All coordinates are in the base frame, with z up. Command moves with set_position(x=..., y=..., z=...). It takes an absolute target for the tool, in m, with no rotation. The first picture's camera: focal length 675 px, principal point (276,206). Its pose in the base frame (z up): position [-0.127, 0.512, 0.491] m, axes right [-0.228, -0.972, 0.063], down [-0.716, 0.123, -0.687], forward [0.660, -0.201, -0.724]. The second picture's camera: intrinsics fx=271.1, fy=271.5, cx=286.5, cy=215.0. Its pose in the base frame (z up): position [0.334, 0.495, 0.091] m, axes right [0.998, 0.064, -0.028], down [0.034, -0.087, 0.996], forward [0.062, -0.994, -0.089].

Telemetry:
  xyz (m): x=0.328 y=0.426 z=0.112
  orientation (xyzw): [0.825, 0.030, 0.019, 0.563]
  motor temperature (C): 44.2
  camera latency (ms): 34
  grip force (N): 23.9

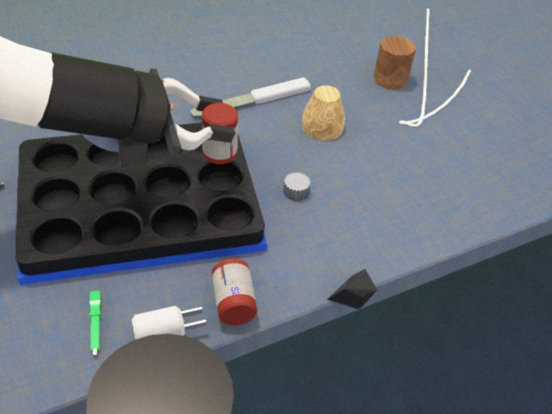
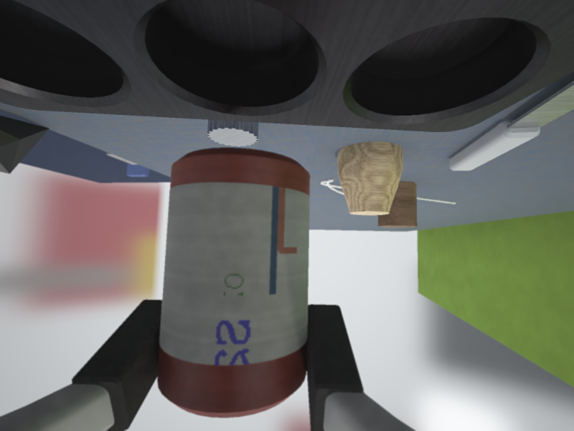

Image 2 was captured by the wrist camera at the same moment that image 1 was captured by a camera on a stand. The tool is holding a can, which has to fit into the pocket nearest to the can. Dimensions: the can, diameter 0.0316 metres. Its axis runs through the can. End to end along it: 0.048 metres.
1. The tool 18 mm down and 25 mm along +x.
set_position(x=0.353, y=0.426, z=0.094)
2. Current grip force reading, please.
23.9 N
